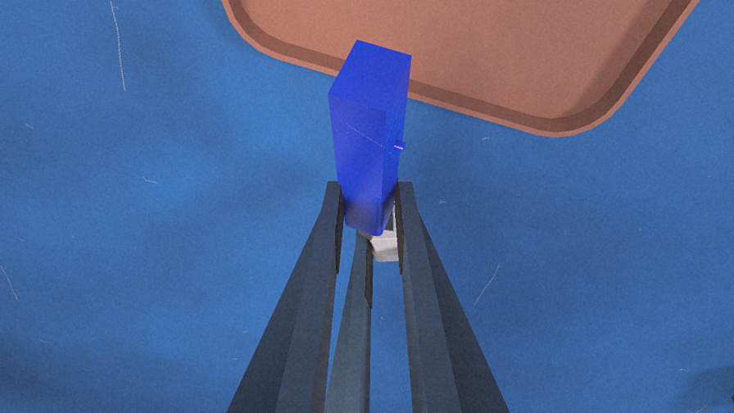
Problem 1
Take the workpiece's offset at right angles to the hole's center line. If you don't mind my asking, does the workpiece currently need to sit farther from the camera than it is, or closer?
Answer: farther
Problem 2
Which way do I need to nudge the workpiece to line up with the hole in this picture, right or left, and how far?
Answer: Right, 6.7 mm
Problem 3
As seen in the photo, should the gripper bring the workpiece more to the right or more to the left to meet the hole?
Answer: It should bring it more to the right.
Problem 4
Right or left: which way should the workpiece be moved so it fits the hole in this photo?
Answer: right
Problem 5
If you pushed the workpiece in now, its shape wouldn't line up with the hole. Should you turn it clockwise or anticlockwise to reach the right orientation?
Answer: Turn it anticlockwise.
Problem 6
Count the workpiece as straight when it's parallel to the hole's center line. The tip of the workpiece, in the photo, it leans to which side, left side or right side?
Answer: left
